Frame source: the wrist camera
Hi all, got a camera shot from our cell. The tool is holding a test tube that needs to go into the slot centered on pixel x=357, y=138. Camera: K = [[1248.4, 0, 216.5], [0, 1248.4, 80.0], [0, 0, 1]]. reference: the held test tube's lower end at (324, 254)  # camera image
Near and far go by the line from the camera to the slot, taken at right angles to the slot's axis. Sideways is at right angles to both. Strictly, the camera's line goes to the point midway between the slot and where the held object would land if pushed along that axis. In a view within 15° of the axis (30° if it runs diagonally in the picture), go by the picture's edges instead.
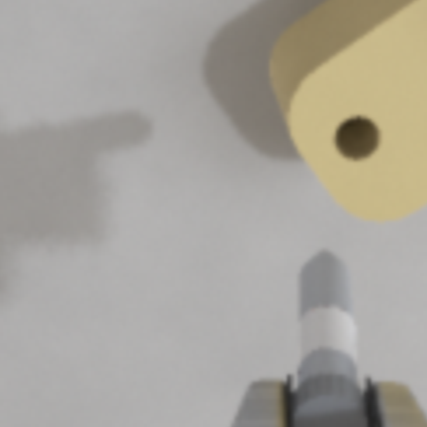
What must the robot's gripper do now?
Tilt the test tube's rear end 8.9 degrees right and 2.3 degrees closer to the camera, pivoting on its tip. Shift the test tube 14.3 mm right and 3.5 mm closer to the camera. Then slide it straight in.
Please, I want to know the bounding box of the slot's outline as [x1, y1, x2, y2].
[334, 116, 380, 160]
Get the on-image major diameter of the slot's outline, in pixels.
46
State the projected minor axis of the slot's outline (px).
43
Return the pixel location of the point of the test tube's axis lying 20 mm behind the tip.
(326, 316)
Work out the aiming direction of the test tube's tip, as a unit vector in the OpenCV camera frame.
[0.07, -0.37, 0.93]
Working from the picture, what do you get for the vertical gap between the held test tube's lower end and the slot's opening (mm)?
36.6
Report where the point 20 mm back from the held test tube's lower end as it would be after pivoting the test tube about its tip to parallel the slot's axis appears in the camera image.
(342, 305)
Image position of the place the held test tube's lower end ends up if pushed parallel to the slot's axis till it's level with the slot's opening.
(298, 181)
